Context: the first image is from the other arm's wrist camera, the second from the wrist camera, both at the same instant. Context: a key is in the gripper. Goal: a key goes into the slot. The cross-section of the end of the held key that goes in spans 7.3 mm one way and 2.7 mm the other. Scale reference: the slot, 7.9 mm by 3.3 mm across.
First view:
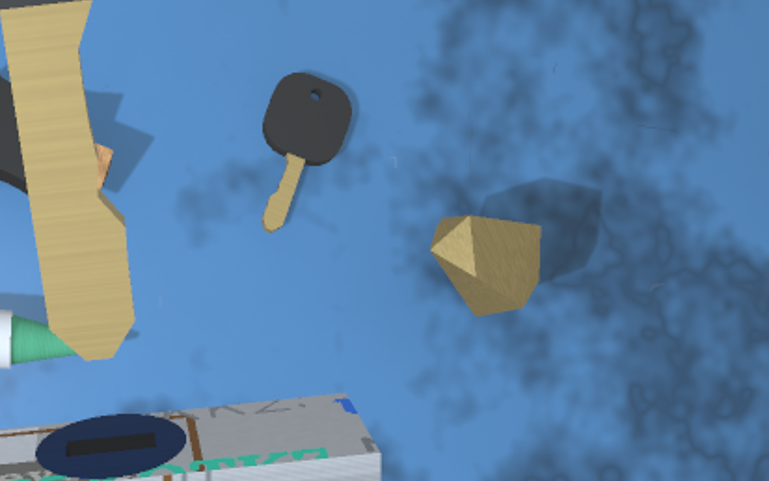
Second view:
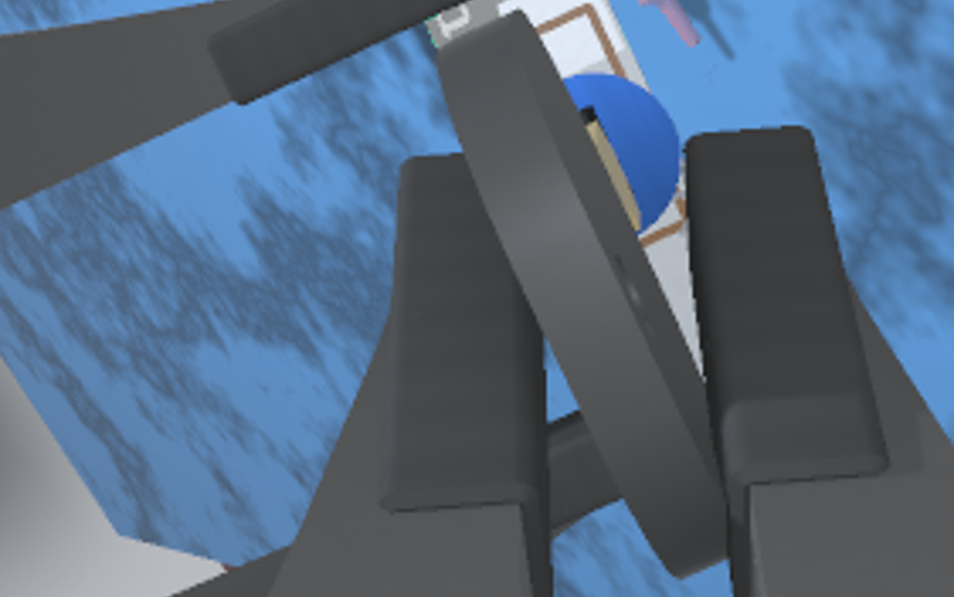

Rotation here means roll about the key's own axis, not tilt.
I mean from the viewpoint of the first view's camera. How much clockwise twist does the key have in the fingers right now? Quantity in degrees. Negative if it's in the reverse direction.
-20
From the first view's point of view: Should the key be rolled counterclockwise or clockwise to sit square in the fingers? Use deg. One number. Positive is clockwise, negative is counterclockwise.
+20
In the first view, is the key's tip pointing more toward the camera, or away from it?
Away
